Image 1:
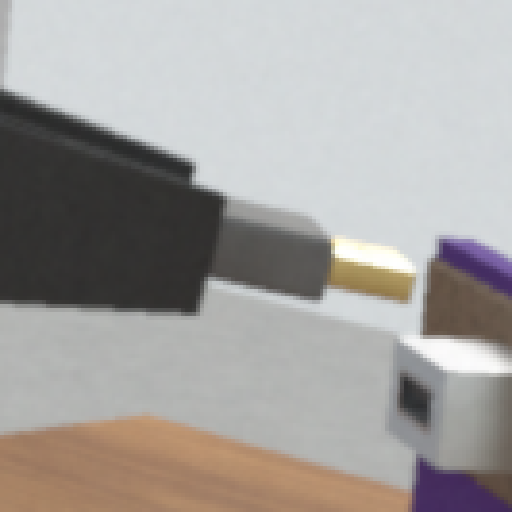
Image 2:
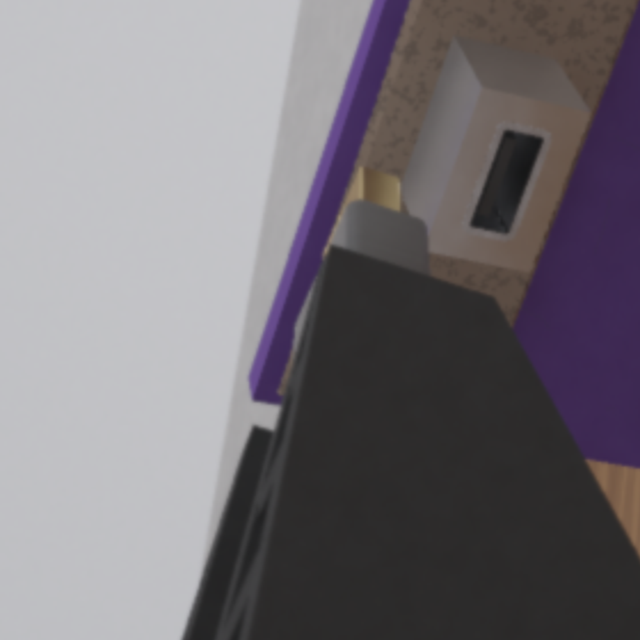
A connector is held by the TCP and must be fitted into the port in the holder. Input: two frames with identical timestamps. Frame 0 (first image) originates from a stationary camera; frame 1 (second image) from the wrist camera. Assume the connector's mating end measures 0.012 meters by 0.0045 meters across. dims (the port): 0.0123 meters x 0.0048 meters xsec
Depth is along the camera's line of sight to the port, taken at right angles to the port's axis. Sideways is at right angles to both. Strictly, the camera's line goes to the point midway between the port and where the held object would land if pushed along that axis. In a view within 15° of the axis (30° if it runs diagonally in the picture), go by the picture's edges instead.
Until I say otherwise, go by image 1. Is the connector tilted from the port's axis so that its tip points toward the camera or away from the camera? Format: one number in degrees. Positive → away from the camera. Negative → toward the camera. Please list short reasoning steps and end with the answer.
Tip at (402, 278)
20 mm back along its center line: (258, 246)
If it were straight, that would be at (257, 268)
The difference has a component of 1.8 px away from the camera
At about 2.28 px/mm, that's 1.8 / 2.28 = 0.8 mm
Its rear end leans asin(0.8 / 20) = 2° that way, so its tip points toward the camera
=> -2
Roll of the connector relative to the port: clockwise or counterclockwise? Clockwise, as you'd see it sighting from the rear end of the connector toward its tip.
clockwise
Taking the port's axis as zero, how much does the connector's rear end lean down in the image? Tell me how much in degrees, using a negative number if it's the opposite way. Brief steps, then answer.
Tip at (402, 278)
20 mm back along its center line: (258, 246)
If it were straight, that would be at (257, 268)
The difference has a component of 22.9 px up in the image
At about 7.6 px/mm, that's 22.9 / 7.6 = 3.0 mm
Its rear end leans asin(3.0 / 20) = 9° that way, so its tip points down in the image
=> -9
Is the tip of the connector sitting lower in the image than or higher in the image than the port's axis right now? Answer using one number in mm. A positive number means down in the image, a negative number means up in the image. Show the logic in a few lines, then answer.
Tip at (402, 278), port at (415, 400)
Gap along the axis ≈ 0.8 mm
Pushed straight in, it lands at (408, 278)
Its miss has a component of 121.3 px up in the image
Scale that way ≈ 7.64 px/mm
Offset = 121.3 / 7.64 = 15.9 mm
=> -15.9
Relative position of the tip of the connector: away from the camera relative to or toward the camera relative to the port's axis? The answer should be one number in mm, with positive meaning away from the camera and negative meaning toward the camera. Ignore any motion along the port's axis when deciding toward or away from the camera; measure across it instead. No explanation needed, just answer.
+4.3
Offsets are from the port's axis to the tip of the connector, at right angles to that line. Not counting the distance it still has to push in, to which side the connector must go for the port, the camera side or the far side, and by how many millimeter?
To the camera side, 4.3 mm.
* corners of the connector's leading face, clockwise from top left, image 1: (395, 251), (418, 272), (409, 305), (386, 283)
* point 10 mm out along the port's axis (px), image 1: (342, 396)
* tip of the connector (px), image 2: (360, 216)
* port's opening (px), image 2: (506, 182)
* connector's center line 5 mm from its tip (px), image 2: (360, 240)
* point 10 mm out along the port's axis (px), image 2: (528, 226)
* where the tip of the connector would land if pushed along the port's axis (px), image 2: (359, 213)
